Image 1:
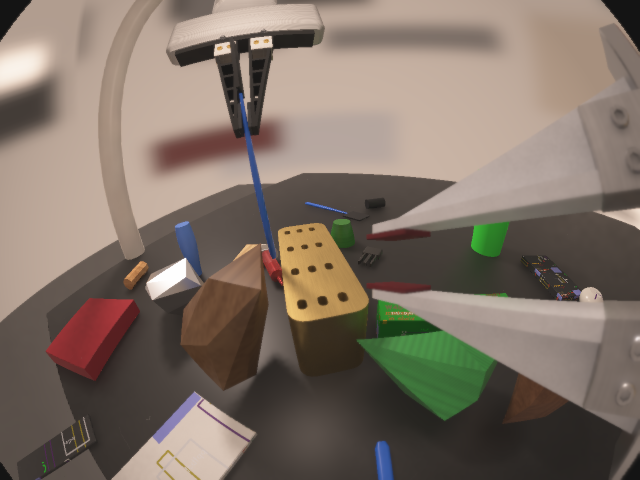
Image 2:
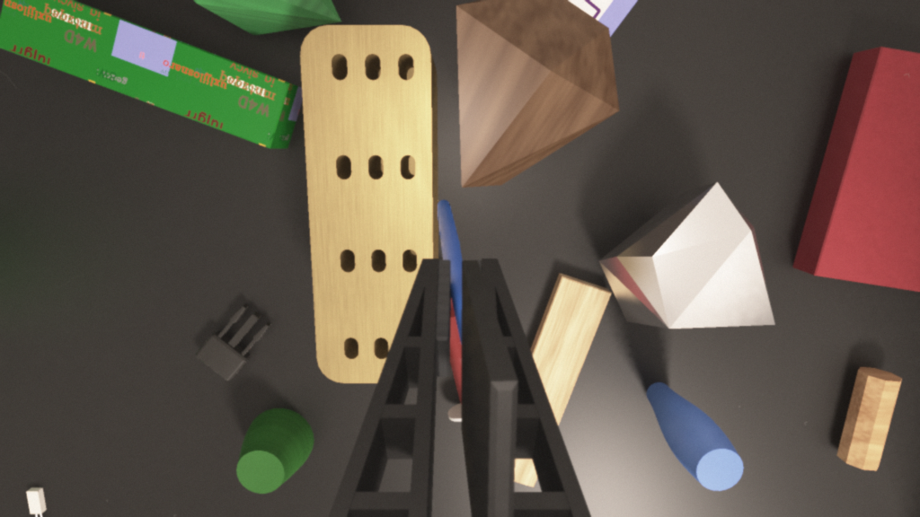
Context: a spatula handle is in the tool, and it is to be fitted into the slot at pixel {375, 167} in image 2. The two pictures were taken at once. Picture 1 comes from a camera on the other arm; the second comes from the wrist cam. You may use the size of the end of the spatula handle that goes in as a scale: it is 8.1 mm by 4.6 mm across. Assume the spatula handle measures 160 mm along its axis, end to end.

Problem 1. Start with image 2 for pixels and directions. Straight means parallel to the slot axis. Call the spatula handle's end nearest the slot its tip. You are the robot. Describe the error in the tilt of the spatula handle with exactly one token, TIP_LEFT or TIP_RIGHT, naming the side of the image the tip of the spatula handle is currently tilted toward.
TIP_LEFT
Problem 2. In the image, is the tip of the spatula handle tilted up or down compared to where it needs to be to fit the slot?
up
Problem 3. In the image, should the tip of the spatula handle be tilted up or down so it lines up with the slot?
down
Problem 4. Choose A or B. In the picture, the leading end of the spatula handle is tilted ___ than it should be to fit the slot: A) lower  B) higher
B
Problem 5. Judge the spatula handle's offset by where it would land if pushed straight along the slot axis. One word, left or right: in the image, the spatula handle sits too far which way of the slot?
right
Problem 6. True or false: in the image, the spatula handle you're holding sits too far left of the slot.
False
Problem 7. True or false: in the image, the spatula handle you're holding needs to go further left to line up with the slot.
True
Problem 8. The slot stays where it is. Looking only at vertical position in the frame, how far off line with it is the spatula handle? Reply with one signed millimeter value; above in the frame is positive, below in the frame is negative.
-15.1 mm
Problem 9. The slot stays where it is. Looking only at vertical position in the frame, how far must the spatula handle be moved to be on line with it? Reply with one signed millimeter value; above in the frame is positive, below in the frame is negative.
+15.1 mm
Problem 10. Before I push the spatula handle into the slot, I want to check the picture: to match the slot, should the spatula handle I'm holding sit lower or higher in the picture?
higher
